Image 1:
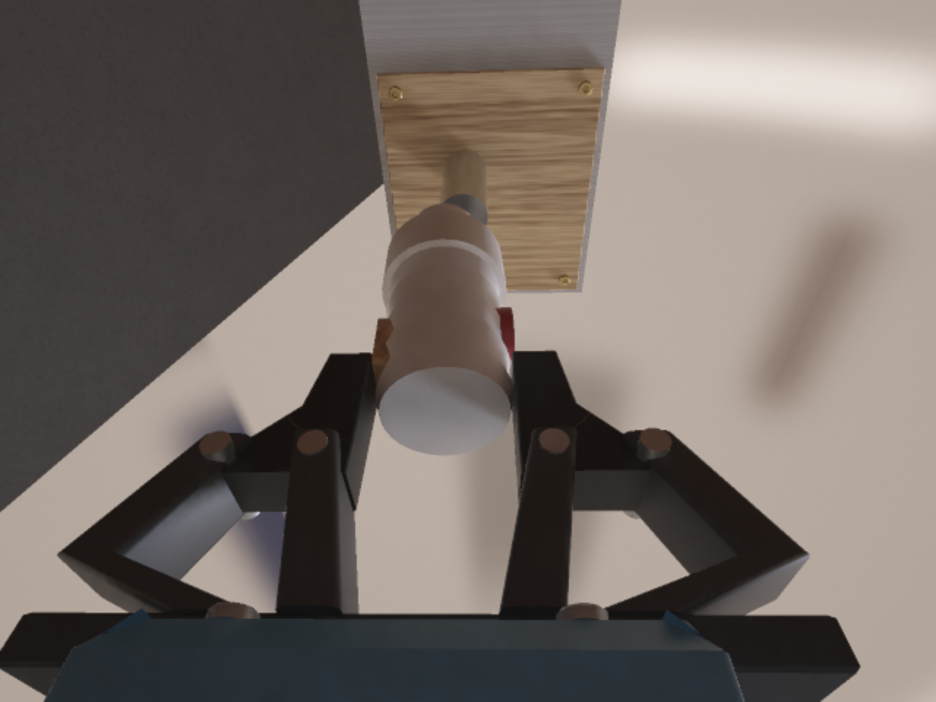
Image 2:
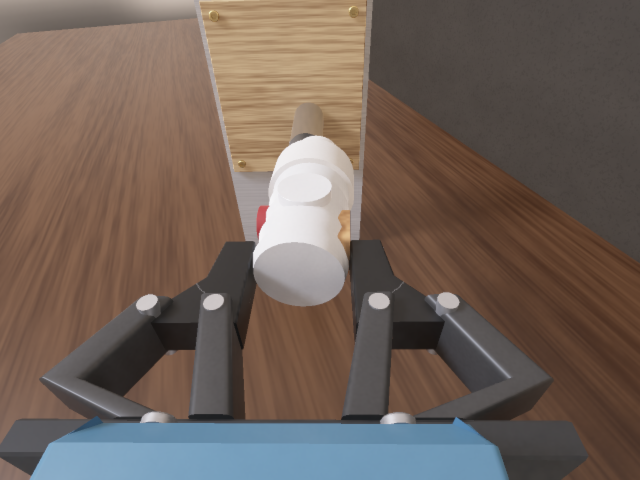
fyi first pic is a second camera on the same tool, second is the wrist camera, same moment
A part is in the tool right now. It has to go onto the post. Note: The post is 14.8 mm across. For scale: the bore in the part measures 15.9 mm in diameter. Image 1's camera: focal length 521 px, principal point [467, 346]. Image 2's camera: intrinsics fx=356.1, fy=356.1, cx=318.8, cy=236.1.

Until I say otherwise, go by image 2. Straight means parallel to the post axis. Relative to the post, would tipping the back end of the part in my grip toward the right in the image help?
Yes
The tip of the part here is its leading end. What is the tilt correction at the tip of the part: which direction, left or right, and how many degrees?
Left, 3°
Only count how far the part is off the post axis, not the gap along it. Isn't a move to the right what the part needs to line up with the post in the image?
No
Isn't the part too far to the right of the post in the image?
Yes
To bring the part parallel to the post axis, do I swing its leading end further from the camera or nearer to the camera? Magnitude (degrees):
0°
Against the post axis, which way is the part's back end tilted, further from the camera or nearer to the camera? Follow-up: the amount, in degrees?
0°
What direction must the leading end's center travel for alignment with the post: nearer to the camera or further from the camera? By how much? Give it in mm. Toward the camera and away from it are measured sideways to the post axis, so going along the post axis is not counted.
further, 1 mm
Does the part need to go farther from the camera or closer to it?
Farther from the camera, by 1 mm.
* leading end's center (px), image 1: [444, 234]
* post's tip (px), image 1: [462, 217]
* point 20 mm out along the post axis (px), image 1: [461, 252]
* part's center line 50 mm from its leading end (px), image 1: [444, 351]
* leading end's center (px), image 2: [317, 157]
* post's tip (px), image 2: [305, 149]
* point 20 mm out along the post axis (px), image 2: [303, 172]
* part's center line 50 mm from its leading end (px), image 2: [305, 234]
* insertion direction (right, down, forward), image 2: [0.02, -0.65, 0.76]
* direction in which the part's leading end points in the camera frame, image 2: [0.07, -0.64, 0.77]
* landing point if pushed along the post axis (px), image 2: [317, 147]
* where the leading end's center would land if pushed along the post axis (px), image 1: [445, 220]
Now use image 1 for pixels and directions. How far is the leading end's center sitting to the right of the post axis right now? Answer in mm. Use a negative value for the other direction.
-5
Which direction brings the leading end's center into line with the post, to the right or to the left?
right
